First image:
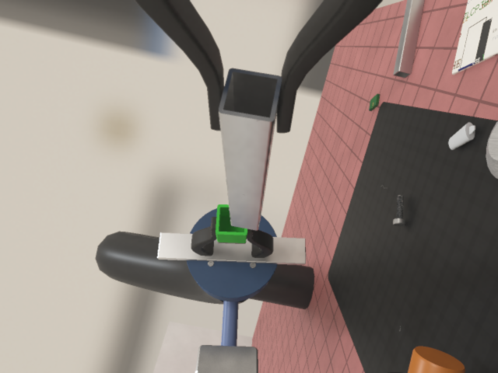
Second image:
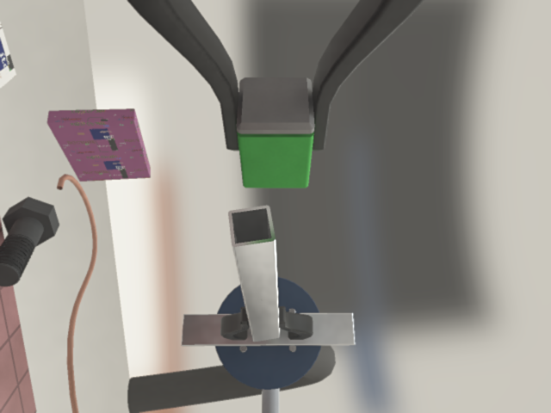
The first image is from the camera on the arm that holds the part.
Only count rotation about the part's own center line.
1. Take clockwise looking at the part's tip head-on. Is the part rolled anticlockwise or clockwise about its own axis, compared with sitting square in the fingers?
Anticlockwise

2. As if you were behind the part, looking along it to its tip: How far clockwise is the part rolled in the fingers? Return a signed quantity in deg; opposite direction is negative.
8.9
